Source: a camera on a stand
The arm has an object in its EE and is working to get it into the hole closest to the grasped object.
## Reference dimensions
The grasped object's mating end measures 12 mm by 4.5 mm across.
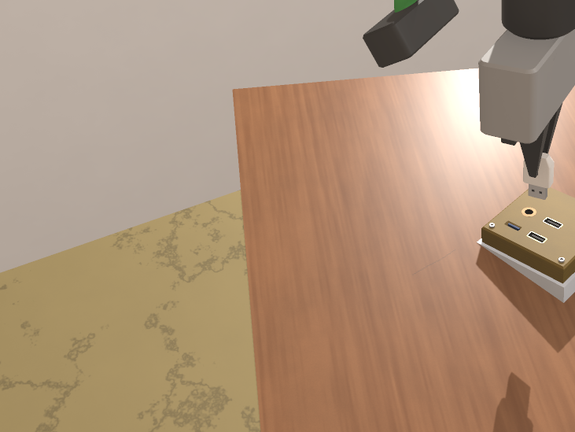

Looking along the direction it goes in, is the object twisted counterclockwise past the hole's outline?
Yes.

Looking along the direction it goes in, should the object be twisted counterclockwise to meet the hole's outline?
No.

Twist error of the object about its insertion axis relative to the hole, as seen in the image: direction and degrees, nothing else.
counterclockwise 14°
